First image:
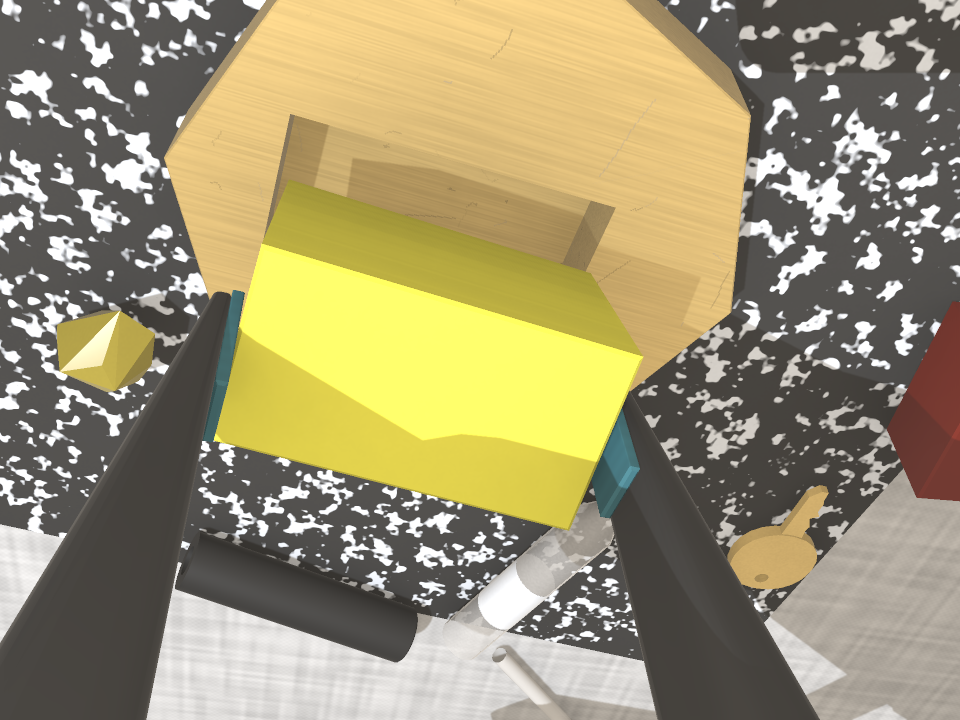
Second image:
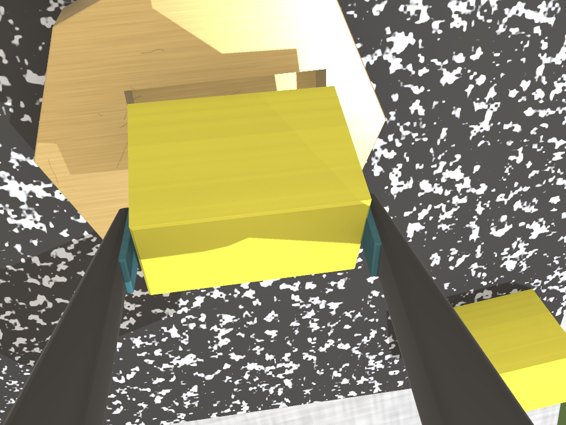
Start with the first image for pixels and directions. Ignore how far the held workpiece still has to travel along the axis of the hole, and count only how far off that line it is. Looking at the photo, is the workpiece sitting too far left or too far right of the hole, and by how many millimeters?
Too far left, 1 mm
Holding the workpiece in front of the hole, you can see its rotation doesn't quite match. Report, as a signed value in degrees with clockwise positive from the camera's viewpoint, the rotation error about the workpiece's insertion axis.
+2 degrees
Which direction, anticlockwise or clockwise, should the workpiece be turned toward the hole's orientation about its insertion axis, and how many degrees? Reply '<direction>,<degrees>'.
anticlockwise,2
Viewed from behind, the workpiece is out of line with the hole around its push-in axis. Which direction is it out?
Clockwise
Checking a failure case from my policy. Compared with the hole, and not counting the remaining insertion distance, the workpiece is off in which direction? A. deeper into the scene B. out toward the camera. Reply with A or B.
A
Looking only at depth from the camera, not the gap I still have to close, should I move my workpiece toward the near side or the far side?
Toward the near side.
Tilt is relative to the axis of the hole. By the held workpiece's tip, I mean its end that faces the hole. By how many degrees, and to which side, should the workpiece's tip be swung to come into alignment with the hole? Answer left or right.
3 degrees, right
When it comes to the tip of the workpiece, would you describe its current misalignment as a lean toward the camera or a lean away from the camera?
Away
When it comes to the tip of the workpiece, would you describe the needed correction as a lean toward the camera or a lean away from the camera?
Toward
